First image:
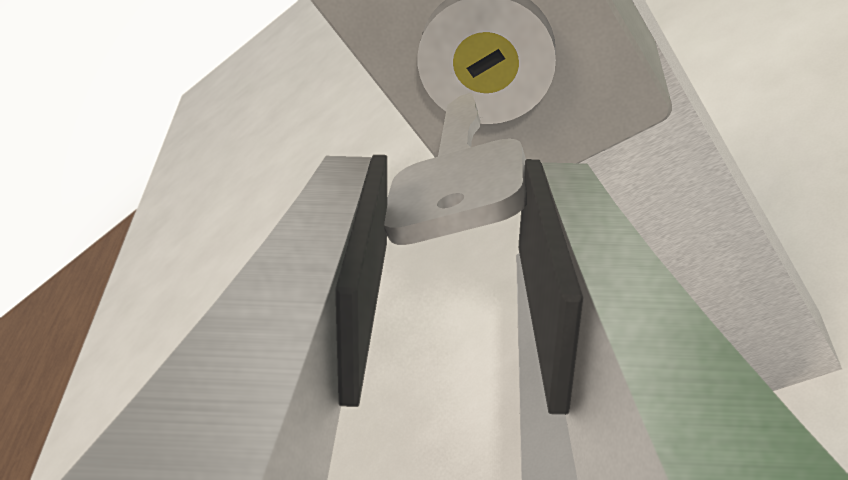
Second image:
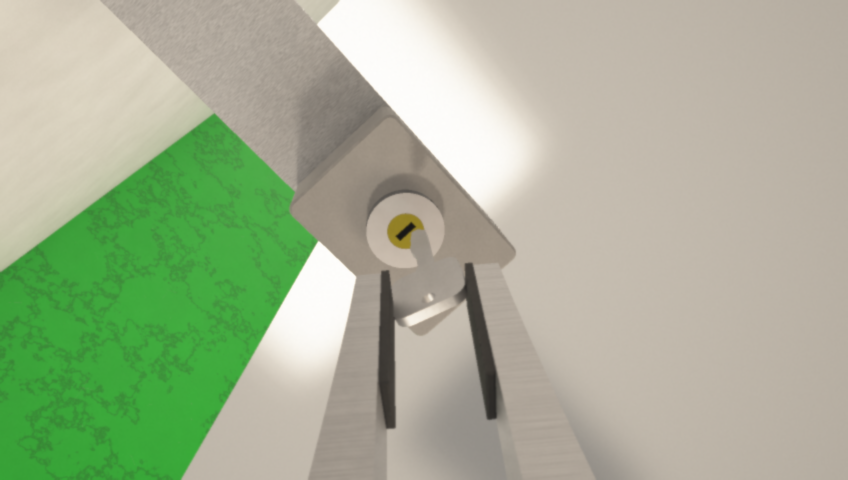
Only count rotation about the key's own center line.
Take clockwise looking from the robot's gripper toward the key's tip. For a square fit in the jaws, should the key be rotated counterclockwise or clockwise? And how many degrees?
20 degrees clockwise

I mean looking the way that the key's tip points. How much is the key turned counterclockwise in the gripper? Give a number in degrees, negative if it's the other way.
20
